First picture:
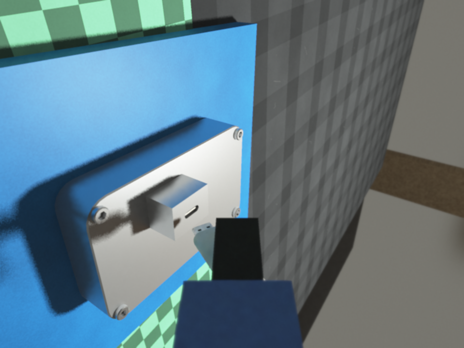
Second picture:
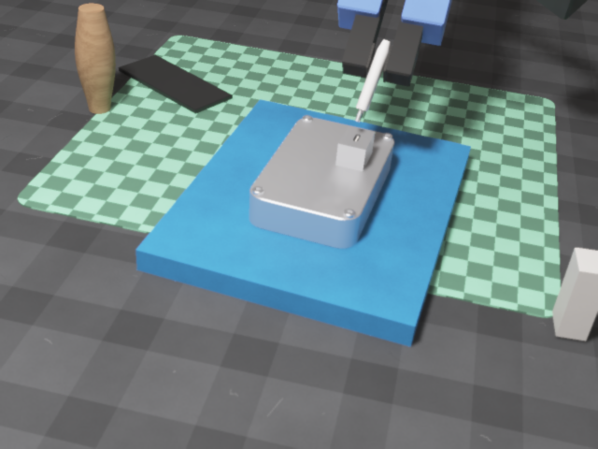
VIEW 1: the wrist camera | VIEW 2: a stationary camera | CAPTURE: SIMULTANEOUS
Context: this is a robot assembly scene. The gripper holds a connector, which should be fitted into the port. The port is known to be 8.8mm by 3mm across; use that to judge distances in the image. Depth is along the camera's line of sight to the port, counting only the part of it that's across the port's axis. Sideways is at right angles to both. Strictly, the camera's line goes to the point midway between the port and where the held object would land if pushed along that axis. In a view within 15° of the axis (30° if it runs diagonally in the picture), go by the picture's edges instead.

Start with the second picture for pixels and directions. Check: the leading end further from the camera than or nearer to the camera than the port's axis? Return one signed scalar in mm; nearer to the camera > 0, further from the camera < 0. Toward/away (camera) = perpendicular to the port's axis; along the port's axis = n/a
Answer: -4

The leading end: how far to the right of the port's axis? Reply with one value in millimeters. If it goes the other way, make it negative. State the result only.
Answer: -1

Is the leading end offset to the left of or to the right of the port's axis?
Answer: Left

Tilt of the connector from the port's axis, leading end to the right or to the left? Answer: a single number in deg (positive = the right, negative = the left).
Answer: -13

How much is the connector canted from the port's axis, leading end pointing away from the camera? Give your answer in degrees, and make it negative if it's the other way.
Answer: -28

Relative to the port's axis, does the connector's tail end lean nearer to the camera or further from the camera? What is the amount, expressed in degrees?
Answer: Further, 28 degrees
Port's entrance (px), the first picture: (191, 211)
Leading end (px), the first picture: (201, 227)
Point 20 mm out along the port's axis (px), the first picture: (231, 229)
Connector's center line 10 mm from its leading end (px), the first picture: (210, 239)
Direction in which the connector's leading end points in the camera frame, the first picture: [-0.43, -0.34, 0.84]
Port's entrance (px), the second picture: (356, 137)
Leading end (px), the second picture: (357, 121)
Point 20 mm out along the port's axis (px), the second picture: (361, 106)
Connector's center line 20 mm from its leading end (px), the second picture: (369, 88)
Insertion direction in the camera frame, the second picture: [-0.07, 0.80, 0.59]
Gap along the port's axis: 8 mm
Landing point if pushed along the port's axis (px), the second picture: (355, 133)
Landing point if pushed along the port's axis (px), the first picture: (185, 219)
